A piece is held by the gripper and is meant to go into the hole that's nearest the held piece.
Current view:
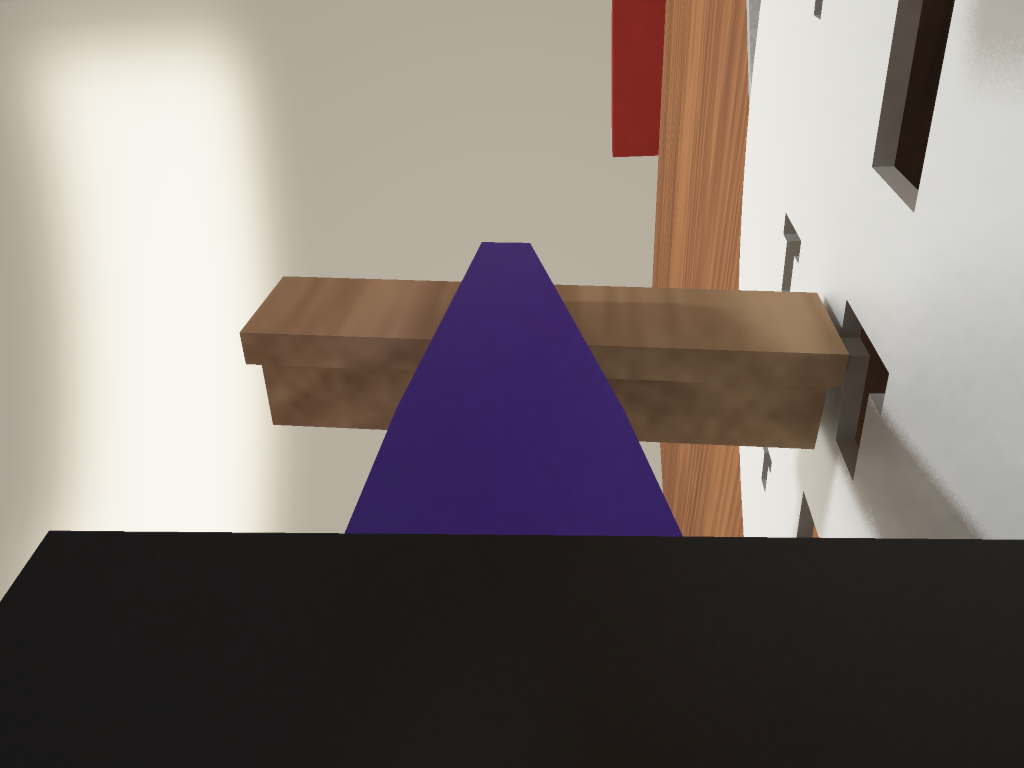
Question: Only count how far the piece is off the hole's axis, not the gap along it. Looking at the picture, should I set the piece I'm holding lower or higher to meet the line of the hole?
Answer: lower
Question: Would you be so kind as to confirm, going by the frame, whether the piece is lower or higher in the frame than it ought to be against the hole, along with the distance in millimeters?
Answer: Higher, 2.7 mm
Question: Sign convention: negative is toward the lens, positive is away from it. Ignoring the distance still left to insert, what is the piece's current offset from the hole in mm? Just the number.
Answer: 10.6
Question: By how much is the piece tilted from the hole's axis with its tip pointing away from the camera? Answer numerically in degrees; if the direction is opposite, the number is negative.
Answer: 2
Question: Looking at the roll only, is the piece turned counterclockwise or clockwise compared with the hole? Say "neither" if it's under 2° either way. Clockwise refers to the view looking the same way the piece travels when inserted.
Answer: neither
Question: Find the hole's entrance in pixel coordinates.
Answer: (854, 399)
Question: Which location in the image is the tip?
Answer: (819, 379)
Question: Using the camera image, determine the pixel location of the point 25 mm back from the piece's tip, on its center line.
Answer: (636, 372)
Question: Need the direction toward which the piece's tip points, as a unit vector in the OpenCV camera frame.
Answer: [1.00, 0.04, -0.08]
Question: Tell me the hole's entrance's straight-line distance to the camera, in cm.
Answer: 11.3 cm
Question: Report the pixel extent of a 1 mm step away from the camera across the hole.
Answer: 2.4
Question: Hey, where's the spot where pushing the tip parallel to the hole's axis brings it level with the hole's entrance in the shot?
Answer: (831, 379)
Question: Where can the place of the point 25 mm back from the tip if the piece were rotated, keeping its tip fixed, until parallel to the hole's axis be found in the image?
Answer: (636, 380)
